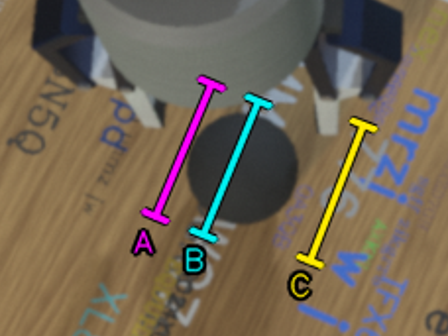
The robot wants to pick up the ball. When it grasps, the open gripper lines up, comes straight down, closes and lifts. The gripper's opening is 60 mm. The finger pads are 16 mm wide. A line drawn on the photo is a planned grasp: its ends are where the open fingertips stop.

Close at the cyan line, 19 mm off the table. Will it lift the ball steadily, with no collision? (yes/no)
yes
